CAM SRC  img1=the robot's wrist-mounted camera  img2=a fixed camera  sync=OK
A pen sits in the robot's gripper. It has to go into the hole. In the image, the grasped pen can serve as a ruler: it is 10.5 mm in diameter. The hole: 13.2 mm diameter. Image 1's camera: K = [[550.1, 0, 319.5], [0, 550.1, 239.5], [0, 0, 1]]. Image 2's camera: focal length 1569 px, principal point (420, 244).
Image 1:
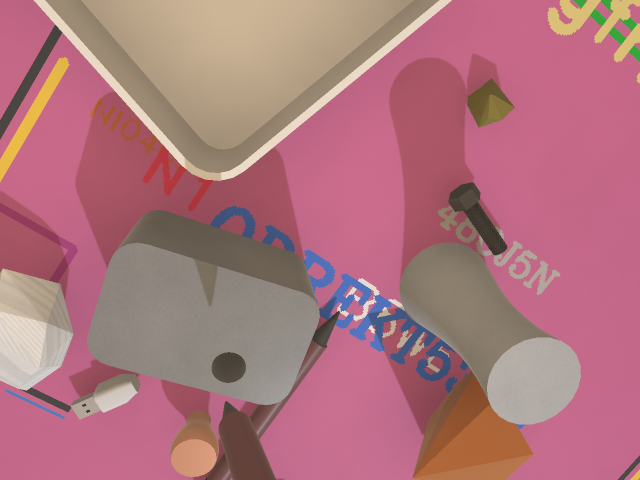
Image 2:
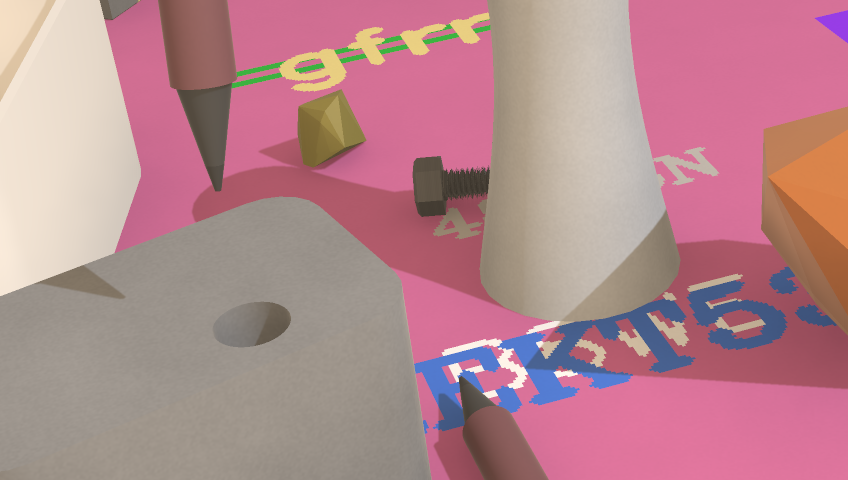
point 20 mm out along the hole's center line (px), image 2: (229, 221)
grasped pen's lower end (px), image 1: (226, 402)
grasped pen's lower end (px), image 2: (218, 190)
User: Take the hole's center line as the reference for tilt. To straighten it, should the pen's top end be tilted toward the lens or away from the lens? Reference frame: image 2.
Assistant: Toward the lens, 12 degrees.
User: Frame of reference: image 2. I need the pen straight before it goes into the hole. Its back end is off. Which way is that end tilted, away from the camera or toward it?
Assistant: Away from the camera.
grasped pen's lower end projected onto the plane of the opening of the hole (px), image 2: (246, 322)
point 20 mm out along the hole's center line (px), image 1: (227, 396)
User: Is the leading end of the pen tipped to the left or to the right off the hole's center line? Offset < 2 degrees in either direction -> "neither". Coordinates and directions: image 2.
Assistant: left
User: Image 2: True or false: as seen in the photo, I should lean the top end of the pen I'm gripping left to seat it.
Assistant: True
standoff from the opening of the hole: 25 mm
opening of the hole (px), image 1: (228, 367)
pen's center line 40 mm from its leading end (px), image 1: (249, 466)
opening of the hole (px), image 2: (251, 324)
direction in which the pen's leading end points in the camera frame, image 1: [-0.32, -0.16, 0.94]
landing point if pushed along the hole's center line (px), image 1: (228, 365)
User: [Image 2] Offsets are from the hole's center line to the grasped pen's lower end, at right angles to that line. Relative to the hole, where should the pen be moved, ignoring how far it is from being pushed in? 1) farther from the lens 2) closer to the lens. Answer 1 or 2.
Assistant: 2
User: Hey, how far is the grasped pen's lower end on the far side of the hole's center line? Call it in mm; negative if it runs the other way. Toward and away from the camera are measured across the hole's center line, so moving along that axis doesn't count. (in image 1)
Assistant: -1
